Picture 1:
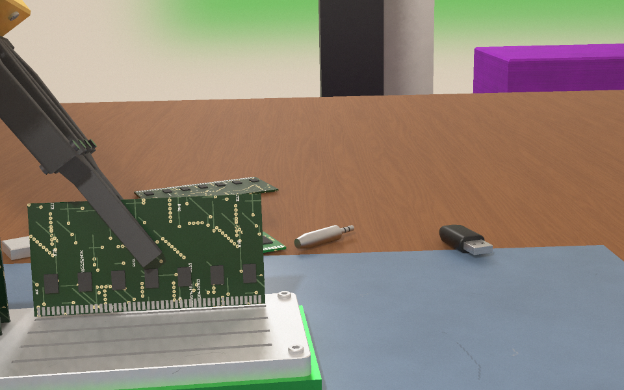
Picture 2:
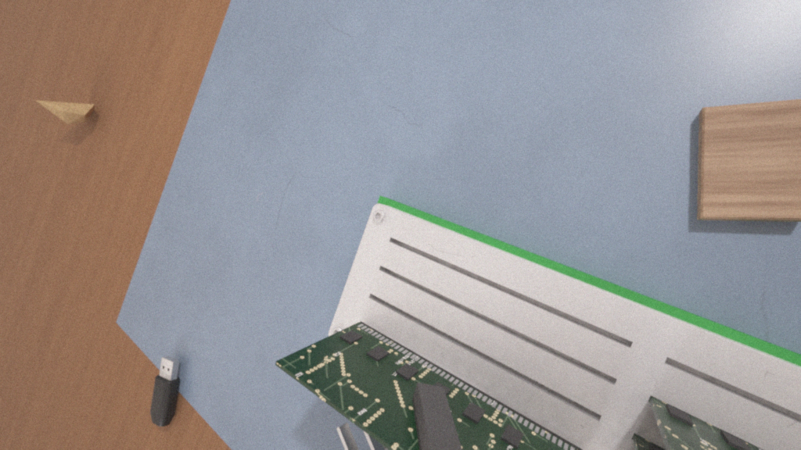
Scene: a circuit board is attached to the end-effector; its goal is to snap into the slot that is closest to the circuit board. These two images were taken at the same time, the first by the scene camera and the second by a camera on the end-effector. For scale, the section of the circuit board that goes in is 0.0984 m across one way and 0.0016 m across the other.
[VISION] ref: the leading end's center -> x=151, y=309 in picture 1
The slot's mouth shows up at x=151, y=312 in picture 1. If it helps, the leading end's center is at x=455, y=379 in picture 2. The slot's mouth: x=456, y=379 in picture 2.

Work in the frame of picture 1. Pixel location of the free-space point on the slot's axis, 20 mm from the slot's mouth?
x=148, y=269
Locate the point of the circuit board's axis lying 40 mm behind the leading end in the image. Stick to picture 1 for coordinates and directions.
x=146, y=218
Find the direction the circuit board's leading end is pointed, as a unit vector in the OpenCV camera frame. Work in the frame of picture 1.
[0.03, 1.00, 0.08]
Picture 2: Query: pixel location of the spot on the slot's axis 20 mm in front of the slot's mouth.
x=437, y=394
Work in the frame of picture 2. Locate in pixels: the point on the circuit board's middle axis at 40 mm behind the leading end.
x=404, y=433
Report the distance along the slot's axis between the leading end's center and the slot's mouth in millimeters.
1 mm
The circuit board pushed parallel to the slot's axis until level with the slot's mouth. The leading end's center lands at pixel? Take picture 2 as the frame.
x=456, y=378
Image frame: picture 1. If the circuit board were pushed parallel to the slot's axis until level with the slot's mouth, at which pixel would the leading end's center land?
x=151, y=313
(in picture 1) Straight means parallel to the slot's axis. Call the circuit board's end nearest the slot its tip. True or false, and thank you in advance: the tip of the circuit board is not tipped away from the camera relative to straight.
True
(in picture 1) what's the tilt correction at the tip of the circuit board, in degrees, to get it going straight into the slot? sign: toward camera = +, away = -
-10°
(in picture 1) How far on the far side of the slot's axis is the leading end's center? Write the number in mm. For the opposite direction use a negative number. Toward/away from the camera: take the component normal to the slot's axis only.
0
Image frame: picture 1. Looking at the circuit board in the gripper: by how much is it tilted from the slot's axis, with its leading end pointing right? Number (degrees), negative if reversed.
-1
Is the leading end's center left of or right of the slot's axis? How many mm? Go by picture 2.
0 mm
